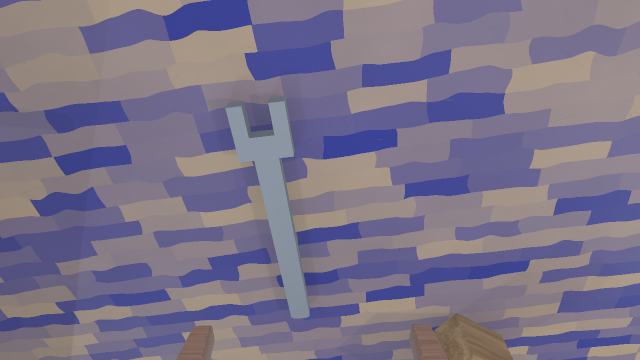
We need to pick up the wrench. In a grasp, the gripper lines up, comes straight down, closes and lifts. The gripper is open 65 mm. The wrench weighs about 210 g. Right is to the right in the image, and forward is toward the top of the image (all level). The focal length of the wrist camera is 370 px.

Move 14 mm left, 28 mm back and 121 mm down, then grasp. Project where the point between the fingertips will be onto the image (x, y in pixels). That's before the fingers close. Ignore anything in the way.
(291, 197)

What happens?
It's held firmly, and lifts cleanly.

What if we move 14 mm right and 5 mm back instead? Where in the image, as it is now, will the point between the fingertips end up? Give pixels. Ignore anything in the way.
(354, 341)

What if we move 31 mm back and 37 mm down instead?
(313, 304)

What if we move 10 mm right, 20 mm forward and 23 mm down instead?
(340, 239)

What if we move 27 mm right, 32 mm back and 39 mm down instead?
(371, 302)

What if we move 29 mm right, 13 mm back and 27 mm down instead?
(383, 294)

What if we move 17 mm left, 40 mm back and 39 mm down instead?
(277, 314)

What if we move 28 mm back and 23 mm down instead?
(313, 327)
